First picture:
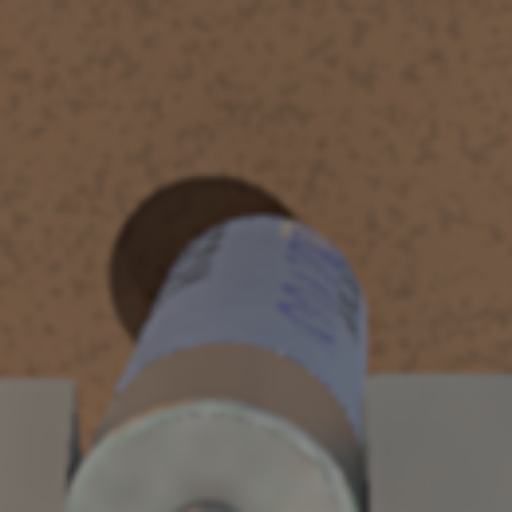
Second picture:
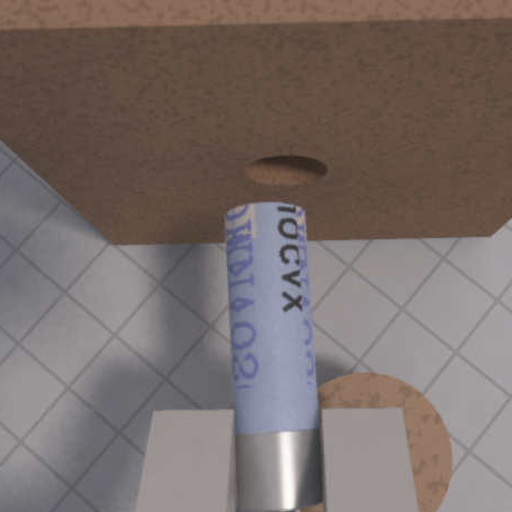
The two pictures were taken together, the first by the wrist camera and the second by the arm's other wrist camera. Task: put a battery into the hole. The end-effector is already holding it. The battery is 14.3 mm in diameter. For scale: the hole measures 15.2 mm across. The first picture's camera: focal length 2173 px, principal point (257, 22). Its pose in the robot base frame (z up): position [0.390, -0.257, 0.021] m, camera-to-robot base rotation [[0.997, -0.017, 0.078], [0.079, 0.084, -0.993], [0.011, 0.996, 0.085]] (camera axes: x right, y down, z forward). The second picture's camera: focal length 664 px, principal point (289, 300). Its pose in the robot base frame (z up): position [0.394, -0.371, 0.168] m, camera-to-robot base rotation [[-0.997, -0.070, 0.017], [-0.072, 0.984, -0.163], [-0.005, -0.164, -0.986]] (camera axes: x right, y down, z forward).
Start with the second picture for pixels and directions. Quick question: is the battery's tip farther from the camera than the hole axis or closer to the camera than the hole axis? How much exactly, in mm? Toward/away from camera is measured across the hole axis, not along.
Closer, 1.2 mm
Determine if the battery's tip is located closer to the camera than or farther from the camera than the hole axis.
Closer
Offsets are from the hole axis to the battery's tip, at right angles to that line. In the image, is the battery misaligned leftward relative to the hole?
Yes
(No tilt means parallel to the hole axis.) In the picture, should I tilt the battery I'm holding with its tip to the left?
No
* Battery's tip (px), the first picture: (263, 317)
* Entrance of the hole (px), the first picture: (211, 277)
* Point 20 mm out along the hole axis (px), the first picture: (200, 340)
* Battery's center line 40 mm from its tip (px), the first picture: (224, 488)
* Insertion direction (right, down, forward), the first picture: [0.01, -0.09, 1.00]
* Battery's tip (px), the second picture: (264, 213)
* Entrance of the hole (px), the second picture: (285, 171)
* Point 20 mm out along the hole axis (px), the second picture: (288, 279)
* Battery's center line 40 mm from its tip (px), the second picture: (277, 443)
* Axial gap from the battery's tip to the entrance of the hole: 8.1 mm
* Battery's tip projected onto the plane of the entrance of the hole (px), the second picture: (263, 169)
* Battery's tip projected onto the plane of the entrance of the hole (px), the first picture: (264, 293)
